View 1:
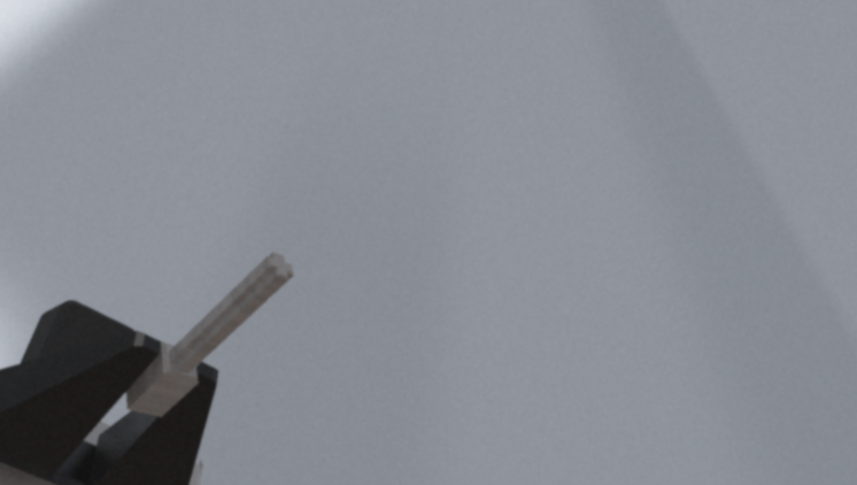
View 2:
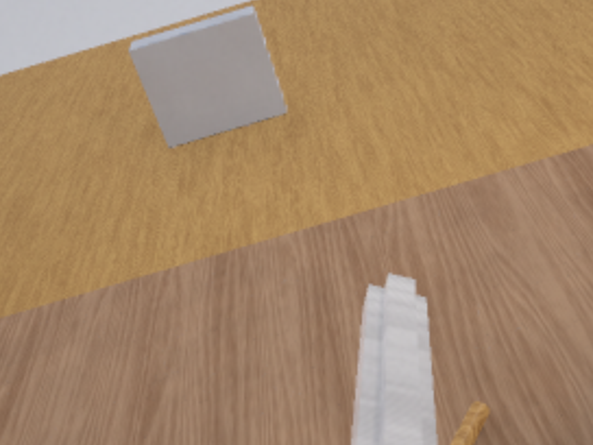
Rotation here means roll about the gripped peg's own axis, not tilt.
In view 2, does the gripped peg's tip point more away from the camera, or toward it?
away
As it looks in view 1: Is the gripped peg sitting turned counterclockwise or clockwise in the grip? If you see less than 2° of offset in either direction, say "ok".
counterclockwise
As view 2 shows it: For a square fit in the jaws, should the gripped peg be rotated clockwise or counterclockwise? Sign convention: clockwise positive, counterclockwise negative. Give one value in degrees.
-14
